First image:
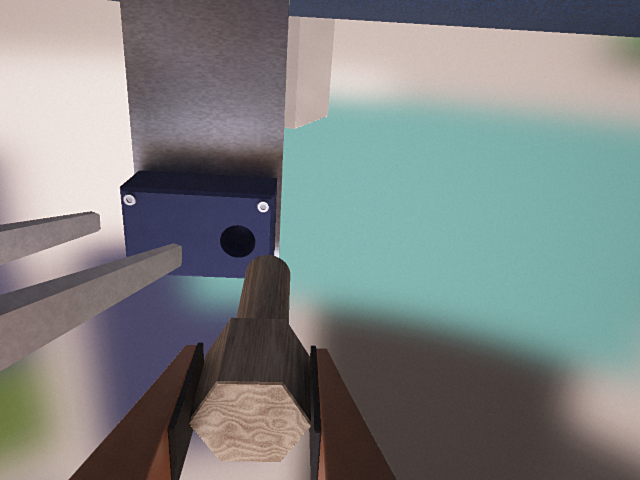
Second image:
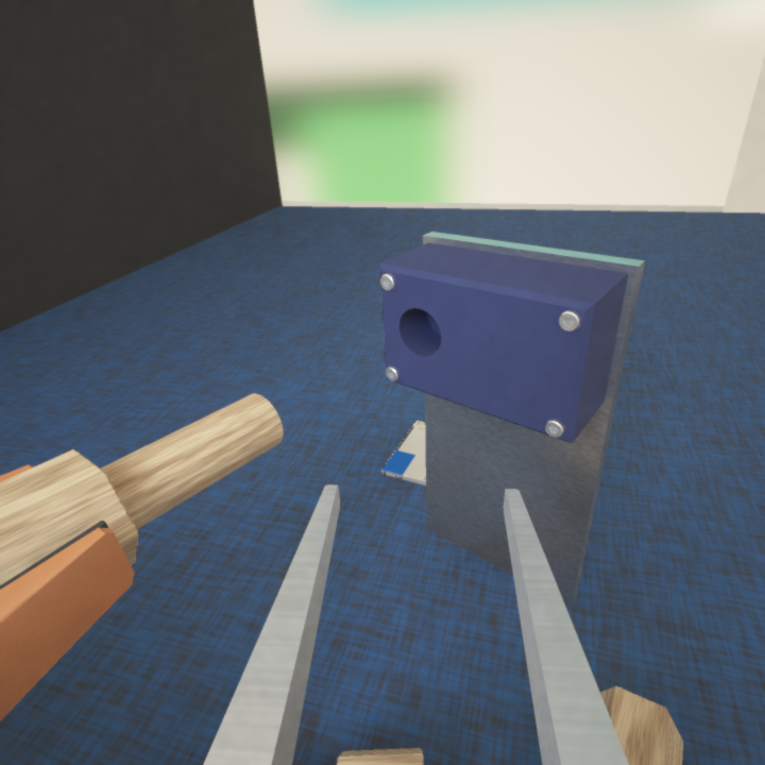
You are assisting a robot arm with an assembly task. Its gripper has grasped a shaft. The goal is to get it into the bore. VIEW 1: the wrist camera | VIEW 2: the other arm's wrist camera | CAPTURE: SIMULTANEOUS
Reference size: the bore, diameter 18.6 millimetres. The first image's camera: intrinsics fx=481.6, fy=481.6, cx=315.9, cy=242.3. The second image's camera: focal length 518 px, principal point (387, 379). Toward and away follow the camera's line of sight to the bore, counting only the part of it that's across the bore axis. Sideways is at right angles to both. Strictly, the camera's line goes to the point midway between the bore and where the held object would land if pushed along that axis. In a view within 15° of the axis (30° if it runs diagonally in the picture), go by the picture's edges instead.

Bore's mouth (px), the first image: (237, 241)
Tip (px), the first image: (268, 274)
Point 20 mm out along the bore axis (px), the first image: (233, 257)
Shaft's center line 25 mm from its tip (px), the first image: (264, 309)
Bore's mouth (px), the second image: (419, 332)
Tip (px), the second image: (263, 419)
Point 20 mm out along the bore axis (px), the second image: (385, 353)
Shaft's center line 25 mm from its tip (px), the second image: (194, 457)
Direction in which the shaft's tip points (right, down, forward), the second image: [0.62, -0.38, 0.69]
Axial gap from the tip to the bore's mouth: 59.4 mm
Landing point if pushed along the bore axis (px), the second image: (380, 349)
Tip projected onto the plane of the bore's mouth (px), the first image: (274, 222)

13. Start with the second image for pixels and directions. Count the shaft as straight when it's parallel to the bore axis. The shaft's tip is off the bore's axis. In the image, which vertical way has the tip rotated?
Down

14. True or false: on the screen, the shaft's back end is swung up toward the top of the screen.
True

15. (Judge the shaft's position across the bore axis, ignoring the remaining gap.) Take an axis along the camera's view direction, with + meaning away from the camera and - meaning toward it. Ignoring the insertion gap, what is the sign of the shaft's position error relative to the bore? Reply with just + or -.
+

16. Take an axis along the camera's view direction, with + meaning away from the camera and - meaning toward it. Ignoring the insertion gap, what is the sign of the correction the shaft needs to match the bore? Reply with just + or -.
-

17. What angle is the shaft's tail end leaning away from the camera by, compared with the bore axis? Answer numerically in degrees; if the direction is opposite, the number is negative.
-1
